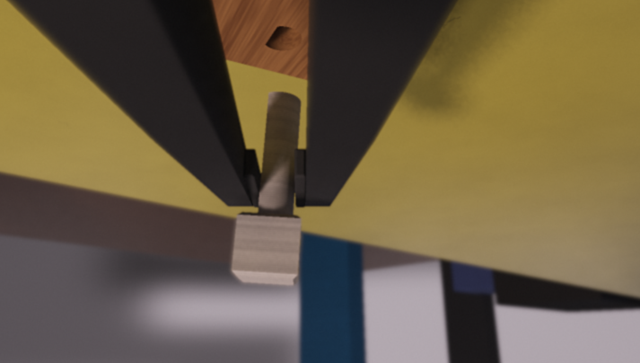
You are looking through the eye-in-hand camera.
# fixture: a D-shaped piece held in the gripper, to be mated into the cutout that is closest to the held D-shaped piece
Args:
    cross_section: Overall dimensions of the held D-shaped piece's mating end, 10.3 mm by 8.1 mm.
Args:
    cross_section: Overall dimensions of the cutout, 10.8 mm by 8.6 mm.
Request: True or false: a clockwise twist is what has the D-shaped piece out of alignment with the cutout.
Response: False
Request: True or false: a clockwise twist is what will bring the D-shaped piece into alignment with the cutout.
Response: True
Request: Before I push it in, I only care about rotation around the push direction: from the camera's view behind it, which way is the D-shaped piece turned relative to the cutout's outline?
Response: Counterclockwise
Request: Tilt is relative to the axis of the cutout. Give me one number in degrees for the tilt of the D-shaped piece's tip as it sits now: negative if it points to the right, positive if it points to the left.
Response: -4°
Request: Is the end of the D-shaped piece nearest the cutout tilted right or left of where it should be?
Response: right
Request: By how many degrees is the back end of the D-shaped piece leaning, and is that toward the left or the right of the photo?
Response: 4°, toward the left.
